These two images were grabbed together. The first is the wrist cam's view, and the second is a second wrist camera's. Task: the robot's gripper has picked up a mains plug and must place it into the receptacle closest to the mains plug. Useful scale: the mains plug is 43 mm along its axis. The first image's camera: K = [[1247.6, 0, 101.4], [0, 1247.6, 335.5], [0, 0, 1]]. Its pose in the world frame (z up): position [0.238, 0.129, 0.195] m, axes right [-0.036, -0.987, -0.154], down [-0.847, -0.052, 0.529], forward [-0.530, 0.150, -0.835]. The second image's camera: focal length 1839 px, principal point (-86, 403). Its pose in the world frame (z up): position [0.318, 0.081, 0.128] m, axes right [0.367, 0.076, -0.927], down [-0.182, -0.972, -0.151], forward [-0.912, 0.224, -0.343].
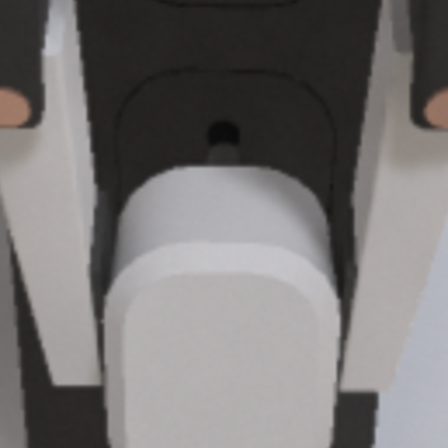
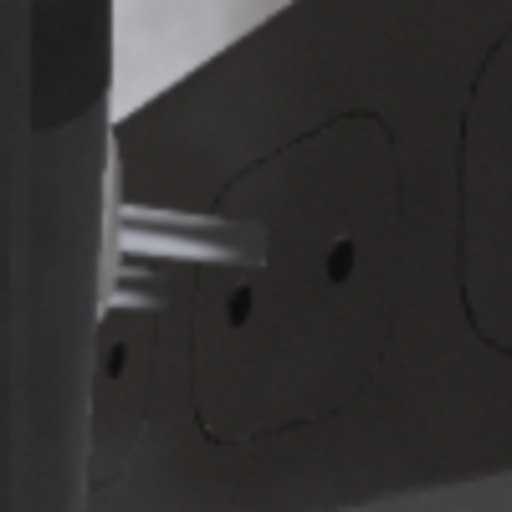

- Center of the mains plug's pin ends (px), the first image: (222, 219)
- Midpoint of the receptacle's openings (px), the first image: (222, 197)
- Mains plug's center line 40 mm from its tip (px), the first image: (219, 378)
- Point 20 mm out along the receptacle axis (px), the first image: (211, 262)
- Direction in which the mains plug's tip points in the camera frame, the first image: [0.09, -0.53, 0.84]
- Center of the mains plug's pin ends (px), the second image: (212, 271)
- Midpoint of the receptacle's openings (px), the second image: (286, 284)
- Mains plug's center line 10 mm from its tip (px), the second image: (126, 259)
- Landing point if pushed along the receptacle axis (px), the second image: (293, 287)
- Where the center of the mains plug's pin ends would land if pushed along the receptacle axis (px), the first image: (227, 189)

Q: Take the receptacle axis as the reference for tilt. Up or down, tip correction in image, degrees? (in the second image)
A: Down 3°

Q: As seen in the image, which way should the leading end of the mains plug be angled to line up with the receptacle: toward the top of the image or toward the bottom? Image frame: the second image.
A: bottom
